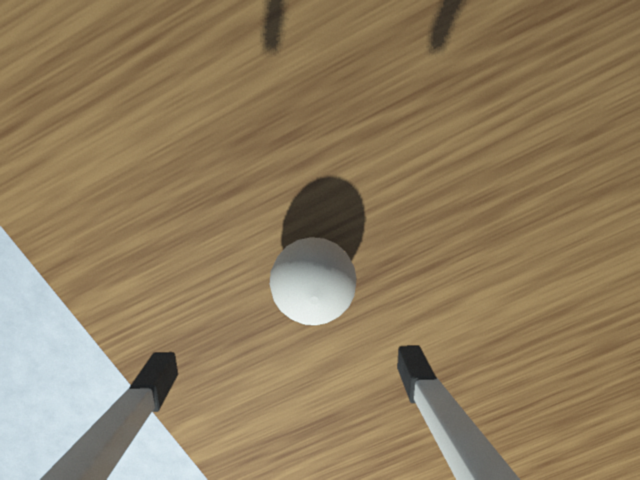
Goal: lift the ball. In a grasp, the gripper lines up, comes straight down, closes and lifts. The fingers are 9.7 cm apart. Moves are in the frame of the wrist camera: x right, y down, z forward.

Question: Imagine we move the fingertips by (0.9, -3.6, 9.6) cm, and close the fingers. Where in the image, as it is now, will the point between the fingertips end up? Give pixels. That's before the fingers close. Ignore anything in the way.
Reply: (312, 263)

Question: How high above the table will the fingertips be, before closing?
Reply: 5.5 cm

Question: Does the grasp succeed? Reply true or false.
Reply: false
